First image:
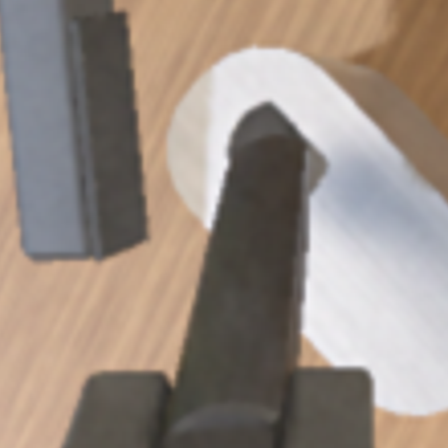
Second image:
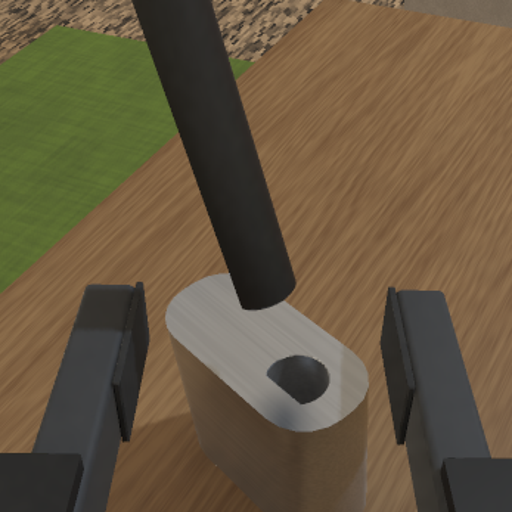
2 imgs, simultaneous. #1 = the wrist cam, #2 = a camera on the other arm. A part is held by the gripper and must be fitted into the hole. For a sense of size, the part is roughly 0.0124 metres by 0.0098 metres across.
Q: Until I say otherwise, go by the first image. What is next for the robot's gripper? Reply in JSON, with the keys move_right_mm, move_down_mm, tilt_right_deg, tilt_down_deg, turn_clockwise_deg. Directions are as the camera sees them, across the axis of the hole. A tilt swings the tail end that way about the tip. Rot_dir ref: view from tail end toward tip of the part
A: {"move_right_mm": -5.0, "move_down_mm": -4.1, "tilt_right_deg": -12, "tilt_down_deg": -13, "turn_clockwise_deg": -43}
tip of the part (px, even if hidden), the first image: (277, 187)
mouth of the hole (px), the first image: (278, 152)
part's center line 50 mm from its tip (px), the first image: (258, 319)
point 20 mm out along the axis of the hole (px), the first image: (235, 151)
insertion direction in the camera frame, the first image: [0.28, -0.10, 0.95]
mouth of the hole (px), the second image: (297, 378)
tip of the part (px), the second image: (264, 293)
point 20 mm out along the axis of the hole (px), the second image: (290, 308)
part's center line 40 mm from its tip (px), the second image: (192, 76)
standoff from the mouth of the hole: 20.0 mm
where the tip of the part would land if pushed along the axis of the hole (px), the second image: (273, 363)
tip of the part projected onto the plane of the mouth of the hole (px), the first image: (317, 186)
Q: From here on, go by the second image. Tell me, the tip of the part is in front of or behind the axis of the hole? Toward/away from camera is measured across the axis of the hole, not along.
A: behind
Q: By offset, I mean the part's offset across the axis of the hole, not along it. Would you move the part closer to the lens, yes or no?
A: Yes
